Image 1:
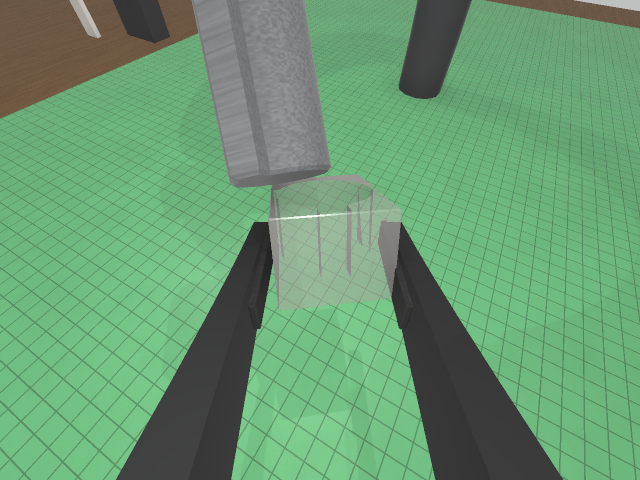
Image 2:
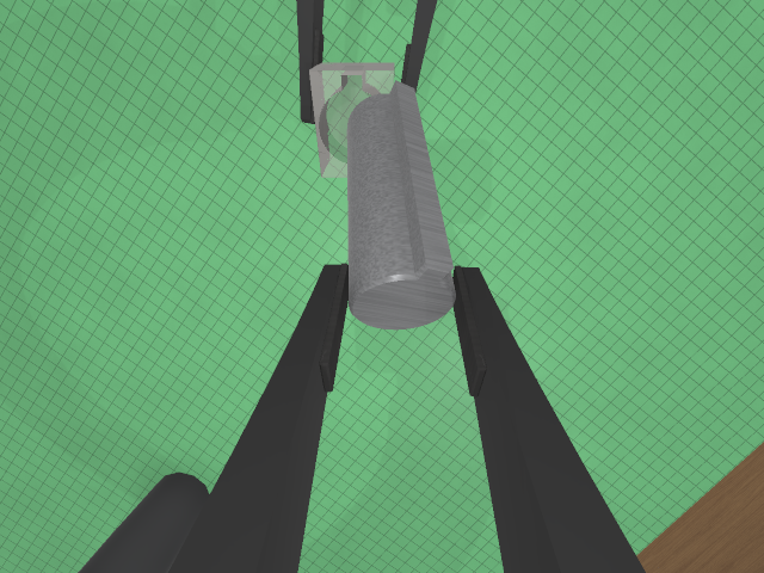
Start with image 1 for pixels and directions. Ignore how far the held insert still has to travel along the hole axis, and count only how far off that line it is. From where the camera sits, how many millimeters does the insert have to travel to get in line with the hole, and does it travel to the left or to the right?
14.4 mm, to the right
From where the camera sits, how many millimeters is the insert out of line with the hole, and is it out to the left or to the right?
14.4 mm, to the left
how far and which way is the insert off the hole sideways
14.4 mm left
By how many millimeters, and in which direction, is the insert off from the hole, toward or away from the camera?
2.6 mm toward the camera
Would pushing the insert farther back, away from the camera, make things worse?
No
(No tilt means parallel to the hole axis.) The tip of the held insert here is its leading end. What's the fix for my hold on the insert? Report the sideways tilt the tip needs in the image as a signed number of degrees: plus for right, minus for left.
-7°
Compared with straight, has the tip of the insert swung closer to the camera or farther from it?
closer
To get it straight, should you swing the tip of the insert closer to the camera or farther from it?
farther
